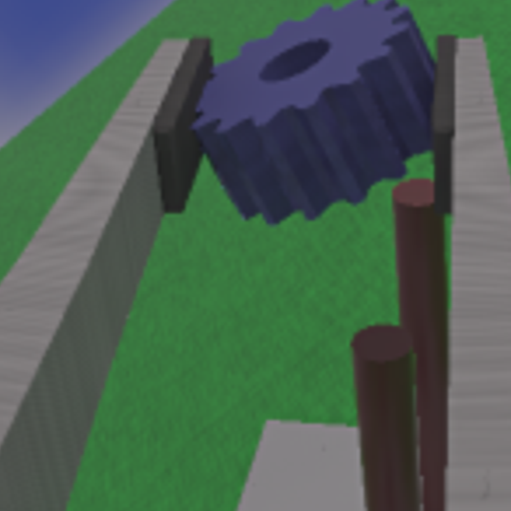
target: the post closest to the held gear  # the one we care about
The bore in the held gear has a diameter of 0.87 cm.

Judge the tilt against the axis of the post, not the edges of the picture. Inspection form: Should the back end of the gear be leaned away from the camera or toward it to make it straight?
The back end should be leaned 3° toward the camera.
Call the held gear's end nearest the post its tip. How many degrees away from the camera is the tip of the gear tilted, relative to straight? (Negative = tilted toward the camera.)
-3°
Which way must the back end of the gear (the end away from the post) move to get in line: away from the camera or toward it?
Toward it
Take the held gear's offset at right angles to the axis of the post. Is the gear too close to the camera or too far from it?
Too far
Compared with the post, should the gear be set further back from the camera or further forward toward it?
Further forward
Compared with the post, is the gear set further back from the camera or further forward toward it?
Further back
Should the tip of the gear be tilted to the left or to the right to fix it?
The tip should be tilted to the left.
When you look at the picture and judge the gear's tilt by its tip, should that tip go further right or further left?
The tip should go further left.
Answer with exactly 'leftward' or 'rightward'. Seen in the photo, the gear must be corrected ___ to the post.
rightward
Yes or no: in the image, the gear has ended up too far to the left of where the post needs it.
Yes
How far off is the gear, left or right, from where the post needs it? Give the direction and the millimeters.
3 mm left
